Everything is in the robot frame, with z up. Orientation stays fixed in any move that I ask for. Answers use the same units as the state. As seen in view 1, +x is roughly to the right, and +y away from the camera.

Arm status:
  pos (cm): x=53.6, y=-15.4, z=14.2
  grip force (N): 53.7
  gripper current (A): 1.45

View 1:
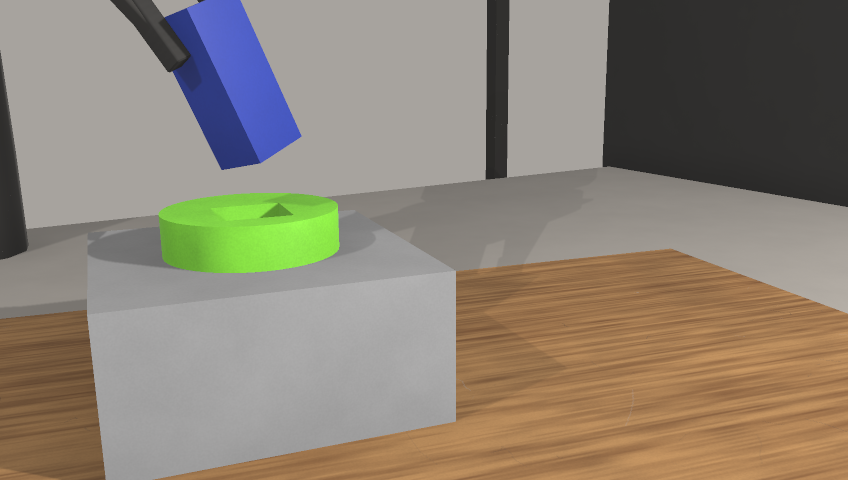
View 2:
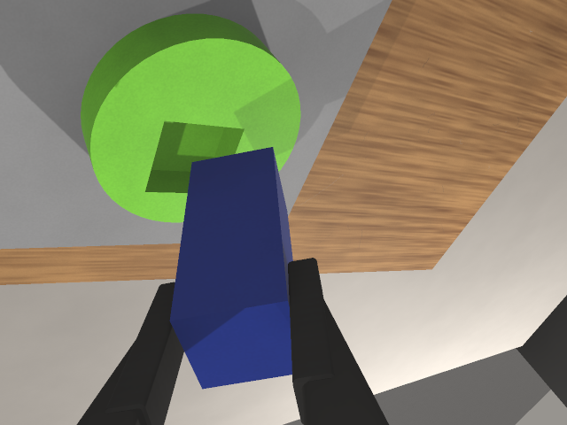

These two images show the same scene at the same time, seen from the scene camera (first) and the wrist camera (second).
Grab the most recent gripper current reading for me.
1.45 A
